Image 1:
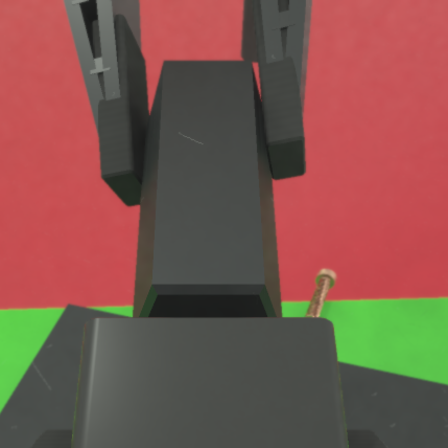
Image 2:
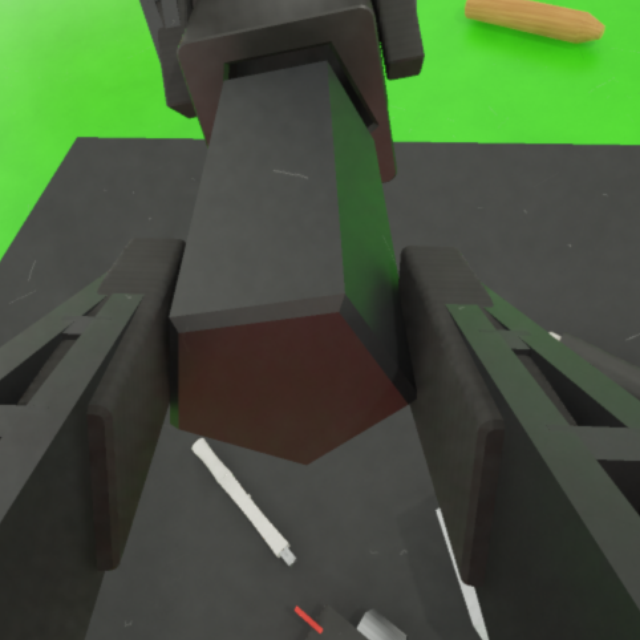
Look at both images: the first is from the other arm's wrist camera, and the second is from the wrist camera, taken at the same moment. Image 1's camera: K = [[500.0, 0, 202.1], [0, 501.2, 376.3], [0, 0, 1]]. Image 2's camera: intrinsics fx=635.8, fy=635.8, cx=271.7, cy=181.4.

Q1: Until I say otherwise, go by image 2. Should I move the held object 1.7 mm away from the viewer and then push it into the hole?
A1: Yes. It's already straight, so go ahead.
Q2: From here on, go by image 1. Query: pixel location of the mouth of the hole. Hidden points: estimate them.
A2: (207, 372)
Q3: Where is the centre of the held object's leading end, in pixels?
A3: (207, 329)
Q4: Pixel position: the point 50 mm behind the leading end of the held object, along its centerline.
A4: (207, 135)
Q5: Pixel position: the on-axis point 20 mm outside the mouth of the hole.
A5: (207, 279)
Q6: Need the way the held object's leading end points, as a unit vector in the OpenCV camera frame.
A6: [0.00, 0.91, -0.41]
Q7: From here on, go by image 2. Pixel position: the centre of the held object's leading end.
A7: (290, 129)
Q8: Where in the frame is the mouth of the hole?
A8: (292, 117)
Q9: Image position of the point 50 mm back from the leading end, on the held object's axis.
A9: (283, 337)
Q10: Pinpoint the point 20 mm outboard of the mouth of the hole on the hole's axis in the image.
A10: (291, 174)
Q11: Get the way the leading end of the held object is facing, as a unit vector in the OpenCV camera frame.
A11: [0.04, -0.57, 0.82]
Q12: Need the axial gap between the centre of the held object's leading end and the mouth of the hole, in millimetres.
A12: 7.7 mm
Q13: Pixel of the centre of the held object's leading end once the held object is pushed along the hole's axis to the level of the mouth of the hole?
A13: (290, 109)
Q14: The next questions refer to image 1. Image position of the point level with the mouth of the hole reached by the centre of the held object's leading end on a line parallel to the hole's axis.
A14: (207, 367)
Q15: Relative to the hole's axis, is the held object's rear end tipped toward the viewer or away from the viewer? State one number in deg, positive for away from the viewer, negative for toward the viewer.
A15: 0
